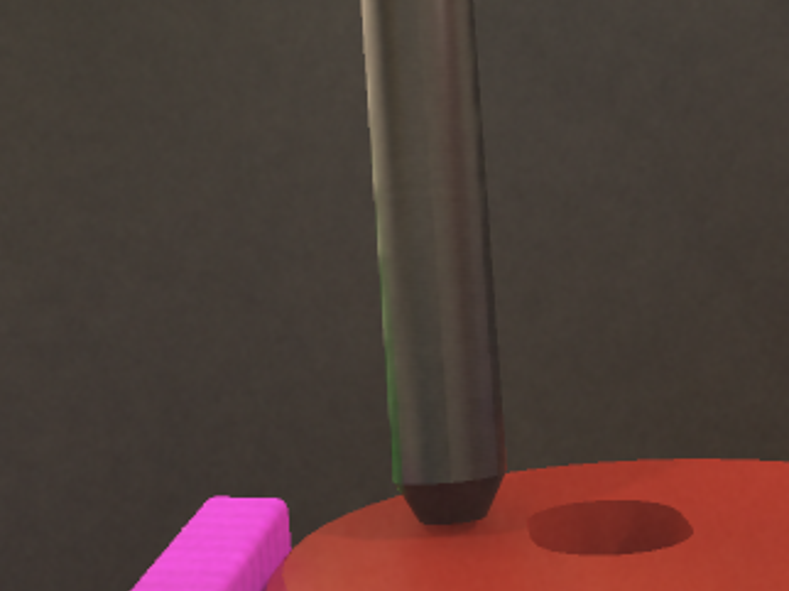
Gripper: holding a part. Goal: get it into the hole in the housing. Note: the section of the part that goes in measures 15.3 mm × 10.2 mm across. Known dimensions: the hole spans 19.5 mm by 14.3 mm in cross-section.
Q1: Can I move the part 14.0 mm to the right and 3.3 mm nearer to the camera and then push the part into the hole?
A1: No. Tilt the part's rear end 5° nearer to the camera, pivoting on its leading end. Then make that move, and guide it straight in.
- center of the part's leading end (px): (452,516)
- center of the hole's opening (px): (608,525)
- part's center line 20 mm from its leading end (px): (437,297)
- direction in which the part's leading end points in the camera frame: [0.08, 1.00, -0.05]
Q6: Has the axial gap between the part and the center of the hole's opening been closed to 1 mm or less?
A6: yes
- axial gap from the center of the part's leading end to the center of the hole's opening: 0.9 mm
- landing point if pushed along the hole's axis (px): (453,525)
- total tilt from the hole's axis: 5°
